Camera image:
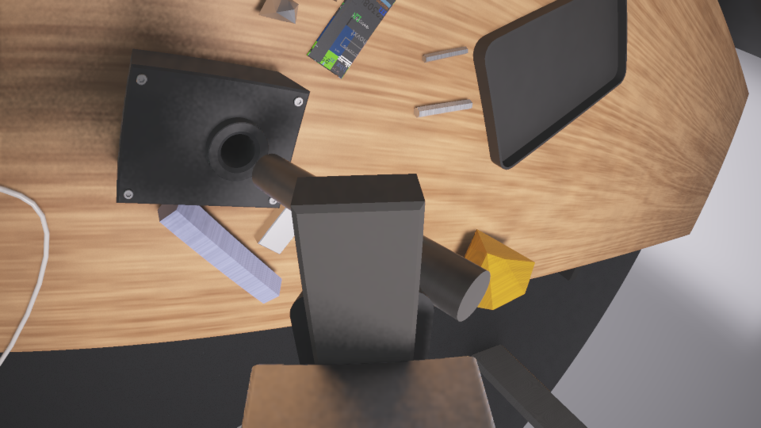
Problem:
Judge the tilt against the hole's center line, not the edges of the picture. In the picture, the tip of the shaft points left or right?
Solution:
left

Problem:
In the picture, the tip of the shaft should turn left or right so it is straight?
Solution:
right

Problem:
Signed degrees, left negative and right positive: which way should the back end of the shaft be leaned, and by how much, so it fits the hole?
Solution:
-15°

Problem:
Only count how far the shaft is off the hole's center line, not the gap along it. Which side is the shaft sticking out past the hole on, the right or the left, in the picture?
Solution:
right

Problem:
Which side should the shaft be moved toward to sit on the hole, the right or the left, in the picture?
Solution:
left

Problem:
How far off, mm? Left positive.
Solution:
-5.7 mm
